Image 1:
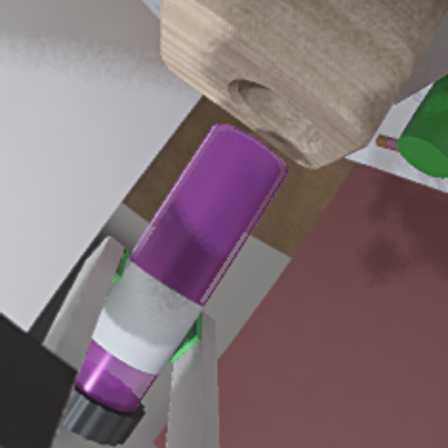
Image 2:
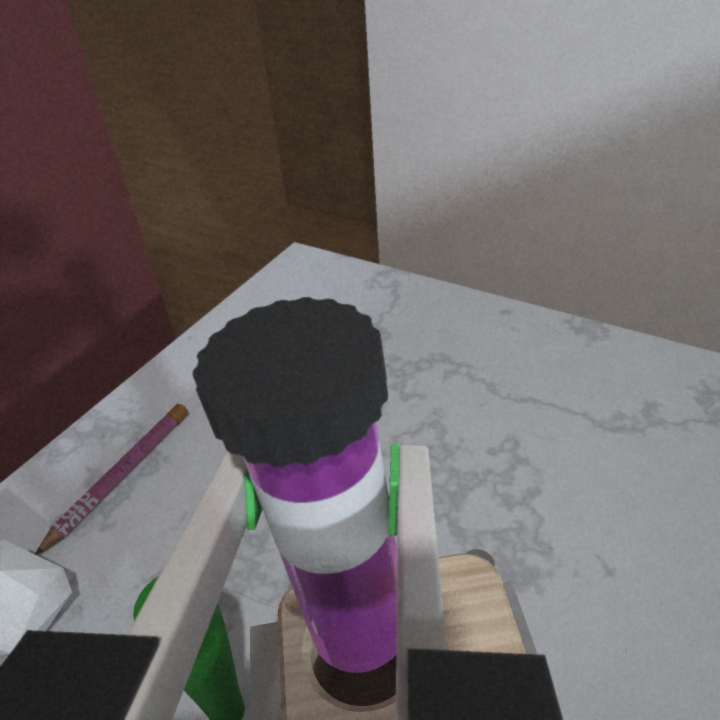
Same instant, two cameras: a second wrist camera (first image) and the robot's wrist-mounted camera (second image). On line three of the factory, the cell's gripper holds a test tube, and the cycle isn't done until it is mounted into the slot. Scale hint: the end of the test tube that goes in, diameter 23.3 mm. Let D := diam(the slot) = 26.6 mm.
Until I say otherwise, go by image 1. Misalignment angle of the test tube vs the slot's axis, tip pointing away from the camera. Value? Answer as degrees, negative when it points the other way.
-1
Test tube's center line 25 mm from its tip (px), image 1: (201, 227)
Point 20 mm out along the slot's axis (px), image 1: (231, 175)

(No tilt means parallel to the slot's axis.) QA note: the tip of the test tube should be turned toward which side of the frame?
Right

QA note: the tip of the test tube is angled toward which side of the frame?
Left
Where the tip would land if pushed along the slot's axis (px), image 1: (273, 117)
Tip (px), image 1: (252, 147)
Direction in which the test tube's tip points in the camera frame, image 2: [0.12, 0.75, 0.65]
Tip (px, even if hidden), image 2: (360, 624)
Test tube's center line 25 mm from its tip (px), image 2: (344, 566)
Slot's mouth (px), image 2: (363, 646)
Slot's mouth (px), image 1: (274, 117)
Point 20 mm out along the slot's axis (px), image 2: (357, 605)
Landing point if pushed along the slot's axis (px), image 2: (363, 645)
